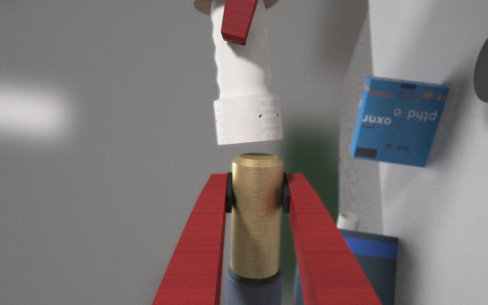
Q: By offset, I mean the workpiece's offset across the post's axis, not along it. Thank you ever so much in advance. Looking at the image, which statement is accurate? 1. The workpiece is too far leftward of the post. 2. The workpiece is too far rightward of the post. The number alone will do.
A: 1

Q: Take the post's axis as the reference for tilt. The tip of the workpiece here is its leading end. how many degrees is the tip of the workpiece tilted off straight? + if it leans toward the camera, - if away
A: +7°

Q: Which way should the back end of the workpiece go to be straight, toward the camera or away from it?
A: Toward the camera, by 7°.

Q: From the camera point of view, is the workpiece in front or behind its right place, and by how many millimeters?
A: Behind, 8.6 mm

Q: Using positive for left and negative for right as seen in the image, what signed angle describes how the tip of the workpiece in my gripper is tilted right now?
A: -7°

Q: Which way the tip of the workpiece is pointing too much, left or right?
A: It points too much to the right.
